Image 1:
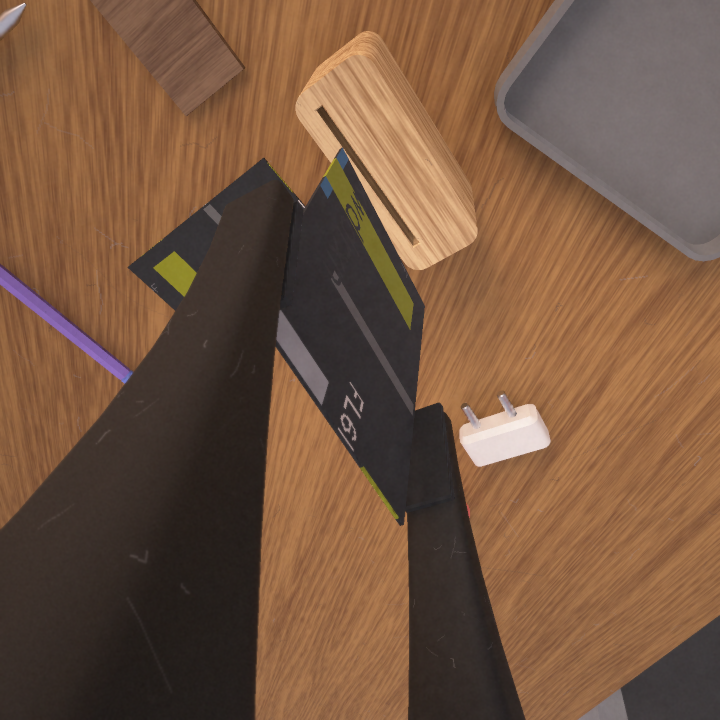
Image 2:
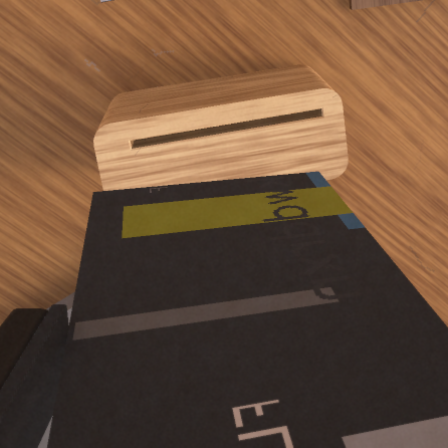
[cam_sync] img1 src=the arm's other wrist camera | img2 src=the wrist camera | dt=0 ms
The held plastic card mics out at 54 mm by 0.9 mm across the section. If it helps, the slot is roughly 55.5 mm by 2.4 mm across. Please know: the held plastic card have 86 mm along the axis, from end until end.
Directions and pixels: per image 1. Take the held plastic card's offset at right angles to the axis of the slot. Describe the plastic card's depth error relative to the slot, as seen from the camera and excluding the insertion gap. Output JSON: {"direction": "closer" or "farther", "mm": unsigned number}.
{"direction": "farther", "mm": 3}

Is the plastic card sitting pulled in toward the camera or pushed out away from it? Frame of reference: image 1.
Pushed out away from the camera, 3 mm.

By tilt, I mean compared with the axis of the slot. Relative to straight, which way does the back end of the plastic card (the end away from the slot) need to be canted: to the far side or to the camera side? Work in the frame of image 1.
Far side

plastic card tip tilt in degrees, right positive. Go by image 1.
3

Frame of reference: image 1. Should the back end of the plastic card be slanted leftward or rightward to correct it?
It should be slanted rightward.

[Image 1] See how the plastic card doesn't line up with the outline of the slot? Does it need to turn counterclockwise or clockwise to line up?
counterclockwise

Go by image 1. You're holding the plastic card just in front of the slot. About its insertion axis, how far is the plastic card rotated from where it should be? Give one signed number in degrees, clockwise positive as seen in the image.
+7°

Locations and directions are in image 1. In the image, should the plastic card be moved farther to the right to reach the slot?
No

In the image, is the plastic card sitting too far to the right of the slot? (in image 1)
Yes

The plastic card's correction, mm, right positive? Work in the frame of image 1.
-7 mm
